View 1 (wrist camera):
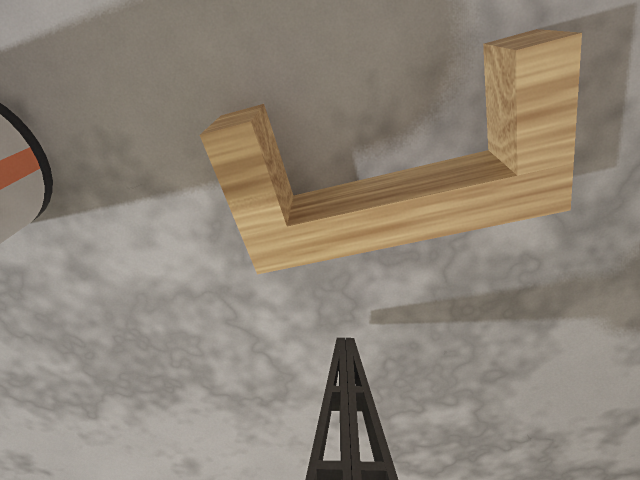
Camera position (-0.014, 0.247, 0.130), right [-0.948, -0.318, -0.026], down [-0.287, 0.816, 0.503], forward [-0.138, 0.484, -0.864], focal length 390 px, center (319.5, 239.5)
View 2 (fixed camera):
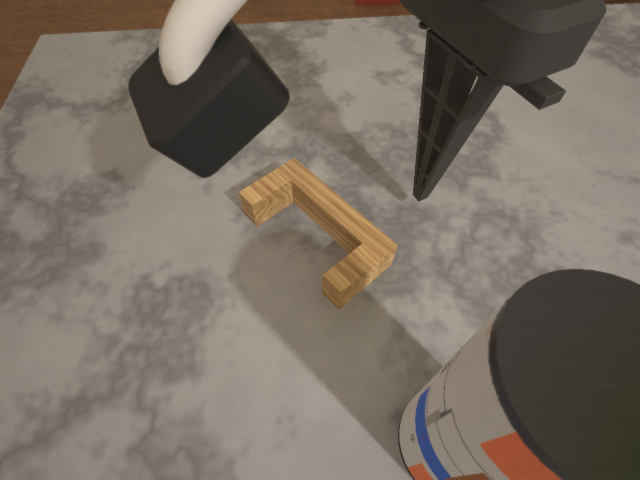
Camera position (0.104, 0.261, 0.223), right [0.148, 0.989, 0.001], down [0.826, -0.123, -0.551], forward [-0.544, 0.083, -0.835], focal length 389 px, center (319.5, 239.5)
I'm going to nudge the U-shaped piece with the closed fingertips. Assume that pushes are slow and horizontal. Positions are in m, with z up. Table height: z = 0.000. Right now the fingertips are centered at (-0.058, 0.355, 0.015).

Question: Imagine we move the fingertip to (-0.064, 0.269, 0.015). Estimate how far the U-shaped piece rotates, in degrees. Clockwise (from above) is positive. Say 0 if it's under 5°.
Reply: -23

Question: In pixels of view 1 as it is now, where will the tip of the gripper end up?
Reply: (464, 153)

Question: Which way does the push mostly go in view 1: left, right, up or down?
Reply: up

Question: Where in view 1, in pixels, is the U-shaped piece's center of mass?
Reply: (390, 180)

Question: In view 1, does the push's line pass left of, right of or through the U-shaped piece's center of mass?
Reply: Right of it

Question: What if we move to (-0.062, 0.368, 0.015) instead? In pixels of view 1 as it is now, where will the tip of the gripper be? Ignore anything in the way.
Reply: (344, 367)
